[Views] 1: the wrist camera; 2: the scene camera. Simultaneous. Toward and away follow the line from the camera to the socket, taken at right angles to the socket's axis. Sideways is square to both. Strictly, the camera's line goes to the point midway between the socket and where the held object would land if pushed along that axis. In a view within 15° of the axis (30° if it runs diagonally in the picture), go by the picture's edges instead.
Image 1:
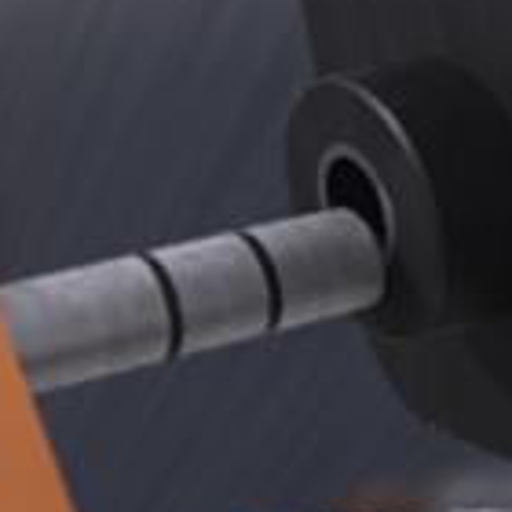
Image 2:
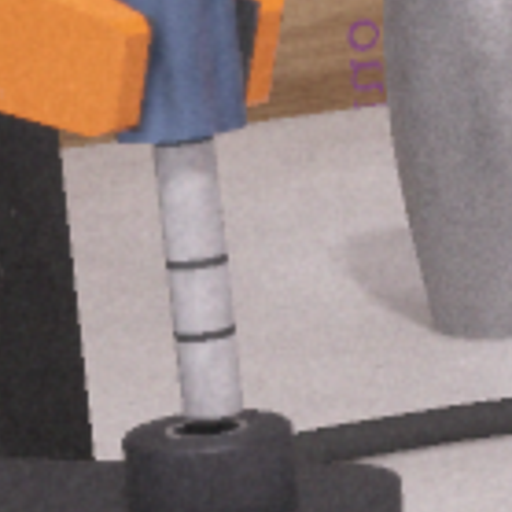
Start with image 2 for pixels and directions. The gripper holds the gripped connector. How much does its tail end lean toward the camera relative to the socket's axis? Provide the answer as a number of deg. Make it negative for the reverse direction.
0

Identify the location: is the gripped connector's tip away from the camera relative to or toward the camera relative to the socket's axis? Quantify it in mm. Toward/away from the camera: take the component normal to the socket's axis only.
2.8 mm away

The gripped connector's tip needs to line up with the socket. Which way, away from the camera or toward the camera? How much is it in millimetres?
2.8 mm toward
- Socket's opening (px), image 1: (355, 207)
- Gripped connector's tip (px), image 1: (365, 253)
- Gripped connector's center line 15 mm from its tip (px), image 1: (177, 299)
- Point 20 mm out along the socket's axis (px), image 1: (102, 268)
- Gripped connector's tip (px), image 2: (214, 419)
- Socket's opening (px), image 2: (206, 428)
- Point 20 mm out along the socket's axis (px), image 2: (187, 237)
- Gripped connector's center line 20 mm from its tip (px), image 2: (193, 230)
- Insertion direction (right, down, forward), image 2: [0.12, 0.96, 0.25]
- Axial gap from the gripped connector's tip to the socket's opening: 0.2 mm
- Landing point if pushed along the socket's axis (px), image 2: (214, 421)
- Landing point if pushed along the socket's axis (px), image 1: (367, 253)
